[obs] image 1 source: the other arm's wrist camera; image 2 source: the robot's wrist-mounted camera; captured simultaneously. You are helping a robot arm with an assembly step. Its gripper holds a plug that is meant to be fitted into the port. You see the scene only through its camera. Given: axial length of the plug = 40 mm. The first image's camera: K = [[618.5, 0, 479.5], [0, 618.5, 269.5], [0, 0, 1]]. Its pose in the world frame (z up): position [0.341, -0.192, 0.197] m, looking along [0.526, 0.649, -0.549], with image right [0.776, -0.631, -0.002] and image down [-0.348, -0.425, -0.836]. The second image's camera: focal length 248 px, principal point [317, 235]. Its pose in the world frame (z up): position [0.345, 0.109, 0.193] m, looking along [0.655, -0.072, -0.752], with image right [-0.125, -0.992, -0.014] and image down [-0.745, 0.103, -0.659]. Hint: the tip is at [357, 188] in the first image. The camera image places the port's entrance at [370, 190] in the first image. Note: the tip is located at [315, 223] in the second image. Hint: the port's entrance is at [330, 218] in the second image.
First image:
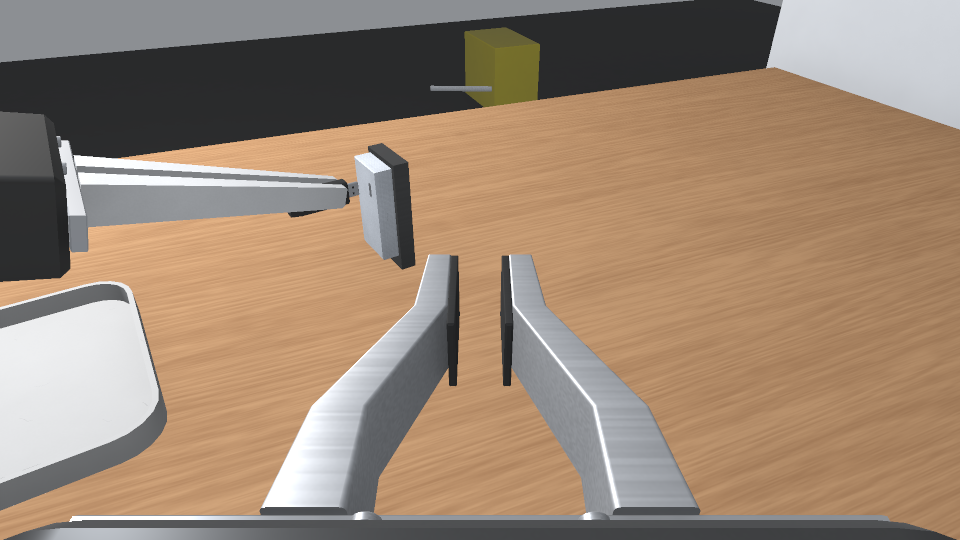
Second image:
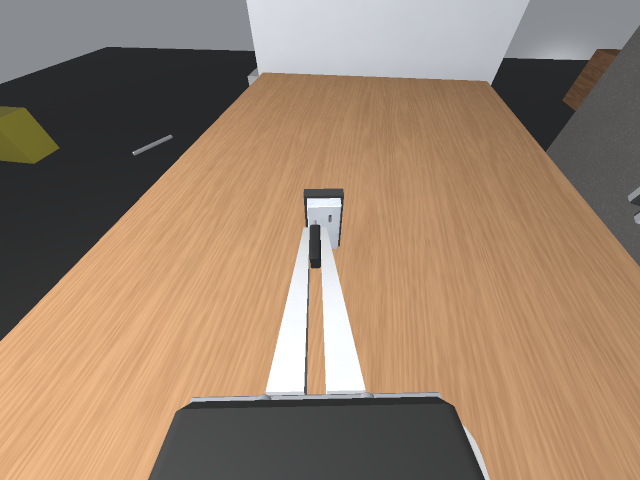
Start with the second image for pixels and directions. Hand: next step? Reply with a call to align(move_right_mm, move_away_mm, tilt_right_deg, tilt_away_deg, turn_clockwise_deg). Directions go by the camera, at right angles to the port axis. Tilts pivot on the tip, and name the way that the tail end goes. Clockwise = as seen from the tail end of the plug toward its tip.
align(12.6, -2.8, 0, 0, 0)
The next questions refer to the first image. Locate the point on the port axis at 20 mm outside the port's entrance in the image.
[335, 199]
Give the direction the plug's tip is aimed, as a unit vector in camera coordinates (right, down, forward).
[0.84, -0.30, 0.45]
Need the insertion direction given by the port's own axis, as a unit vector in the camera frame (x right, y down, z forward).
[0.84, -0.30, 0.45]
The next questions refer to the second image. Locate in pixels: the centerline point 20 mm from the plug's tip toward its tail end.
[315, 242]
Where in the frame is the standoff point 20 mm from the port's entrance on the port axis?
[331, 237]
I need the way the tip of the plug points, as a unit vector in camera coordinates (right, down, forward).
[-0.02, -0.75, 0.66]
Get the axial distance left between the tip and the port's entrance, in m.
0.0021 m
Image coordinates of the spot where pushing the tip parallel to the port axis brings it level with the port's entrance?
[315, 221]
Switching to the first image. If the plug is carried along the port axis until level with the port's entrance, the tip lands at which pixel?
[361, 187]
